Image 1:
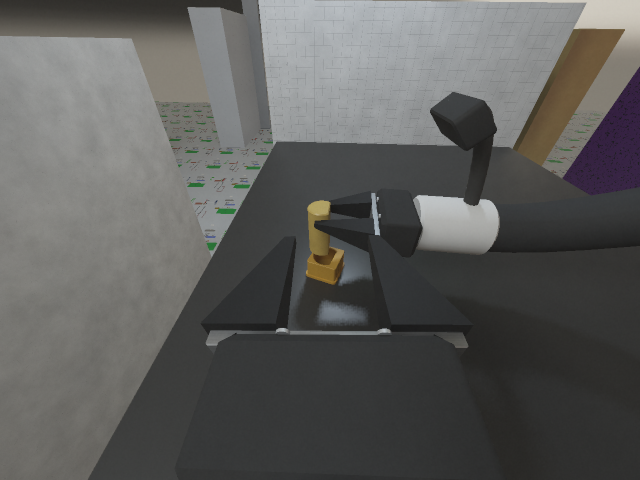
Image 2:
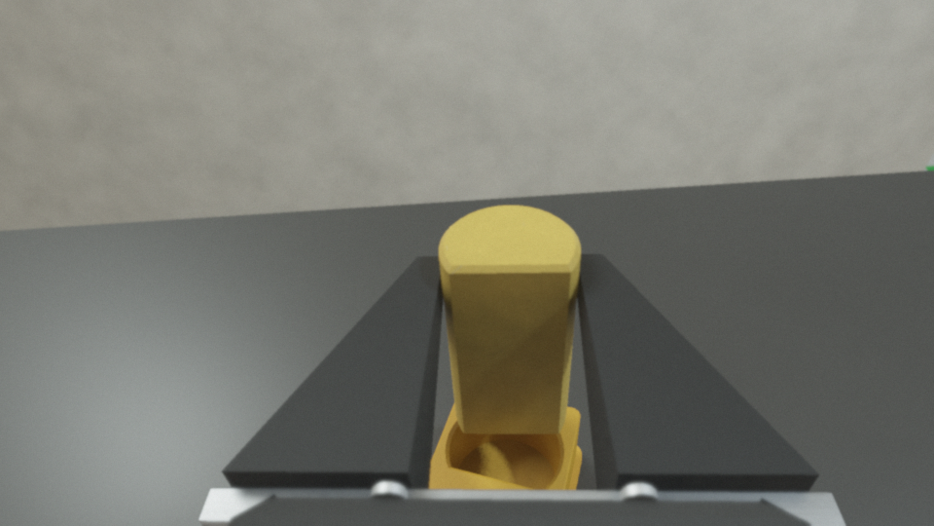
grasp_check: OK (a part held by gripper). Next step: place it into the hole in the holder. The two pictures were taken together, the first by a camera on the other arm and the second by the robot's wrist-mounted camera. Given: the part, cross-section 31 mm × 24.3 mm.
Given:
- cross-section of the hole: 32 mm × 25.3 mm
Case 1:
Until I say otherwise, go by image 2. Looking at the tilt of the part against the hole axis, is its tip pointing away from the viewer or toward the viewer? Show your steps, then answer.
If it were straight, the part would be seen about 35° from end-on
It's seen about 37° from end-on
Its rear end leans 37 - 35 = 2° away from the viewer, so its tip points toward the viewer
Answer: Toward
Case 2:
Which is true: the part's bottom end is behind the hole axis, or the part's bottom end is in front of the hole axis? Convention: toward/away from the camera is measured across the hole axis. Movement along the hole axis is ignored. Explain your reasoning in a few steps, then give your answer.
Image 2: tip at (510, 409), hole at (504, 448)
Image 1: tip at (322, 247), hole at (326, 255)
Let g be the gap along the axis, d the offset away from image 2's camera, and s the offset to the right in image 2
s ≈ 2.0 mm
In image 2 it looks 10.4 mm out along the axis: 0.52 g + 0.85 d - 0.01 s = 10.4
In image 1 it looks 9.4 mm out along the axis: 0.74 g + 0.04 d + 0.68 s = 9.4
Solving: g = 10.6 mm, d = 5.8 mm
Answer: Behind
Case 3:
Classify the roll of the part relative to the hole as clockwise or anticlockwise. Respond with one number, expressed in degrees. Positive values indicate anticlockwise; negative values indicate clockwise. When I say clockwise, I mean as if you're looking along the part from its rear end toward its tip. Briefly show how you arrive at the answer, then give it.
Across its tip, its midline runs from (460, 409) to (561, 409)
Matched to the hole, that would run from (462, 398) to (560, 420)
So it's rolled about 15° anticlockwise
Answer: 15
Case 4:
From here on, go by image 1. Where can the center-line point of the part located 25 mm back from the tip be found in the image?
(321, 231)
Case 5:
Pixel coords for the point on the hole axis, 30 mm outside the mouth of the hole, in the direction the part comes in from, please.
(327, 237)
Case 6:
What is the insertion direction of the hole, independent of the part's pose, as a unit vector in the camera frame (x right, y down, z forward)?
[-0.01, 0.77, 0.64]
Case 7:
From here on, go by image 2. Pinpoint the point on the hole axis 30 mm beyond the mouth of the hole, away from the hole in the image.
(502, 383)
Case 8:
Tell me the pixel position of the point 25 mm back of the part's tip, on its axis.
(510, 348)
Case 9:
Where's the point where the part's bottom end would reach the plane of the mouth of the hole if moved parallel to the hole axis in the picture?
(511, 430)
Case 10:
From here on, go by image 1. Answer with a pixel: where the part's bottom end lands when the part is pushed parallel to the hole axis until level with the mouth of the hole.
(321, 254)
